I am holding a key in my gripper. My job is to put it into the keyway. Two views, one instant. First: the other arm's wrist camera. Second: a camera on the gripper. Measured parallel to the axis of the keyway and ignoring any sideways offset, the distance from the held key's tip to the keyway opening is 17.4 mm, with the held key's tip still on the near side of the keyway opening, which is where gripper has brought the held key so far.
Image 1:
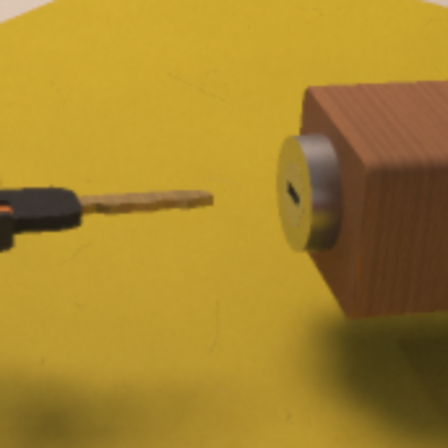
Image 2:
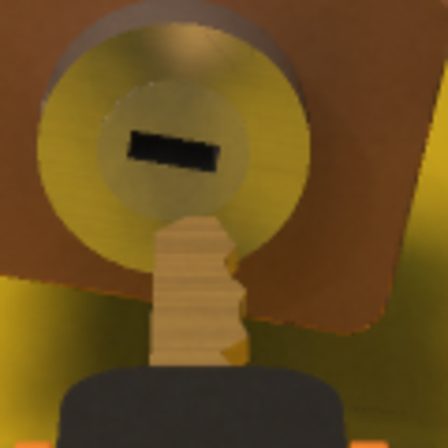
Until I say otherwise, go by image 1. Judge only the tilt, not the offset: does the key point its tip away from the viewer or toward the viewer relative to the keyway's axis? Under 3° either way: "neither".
neither
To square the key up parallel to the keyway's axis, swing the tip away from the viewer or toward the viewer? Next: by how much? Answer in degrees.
0°
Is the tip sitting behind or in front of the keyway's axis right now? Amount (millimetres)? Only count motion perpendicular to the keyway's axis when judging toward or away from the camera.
3 mm in front
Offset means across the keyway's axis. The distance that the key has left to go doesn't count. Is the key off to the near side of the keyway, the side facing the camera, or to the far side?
near
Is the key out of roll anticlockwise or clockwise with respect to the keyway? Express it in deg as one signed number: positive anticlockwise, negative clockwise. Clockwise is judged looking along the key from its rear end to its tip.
11
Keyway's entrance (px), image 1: [293, 193]
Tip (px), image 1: [211, 198]
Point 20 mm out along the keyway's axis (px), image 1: [195, 200]
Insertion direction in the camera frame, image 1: [0.96, -0.04, 0.27]
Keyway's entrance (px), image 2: [173, 151]
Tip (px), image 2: [201, 227]
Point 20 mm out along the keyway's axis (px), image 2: [170, 252]
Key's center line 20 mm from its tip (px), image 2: [201, 345]
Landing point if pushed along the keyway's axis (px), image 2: [201, 142]
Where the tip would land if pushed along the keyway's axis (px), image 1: [297, 193]
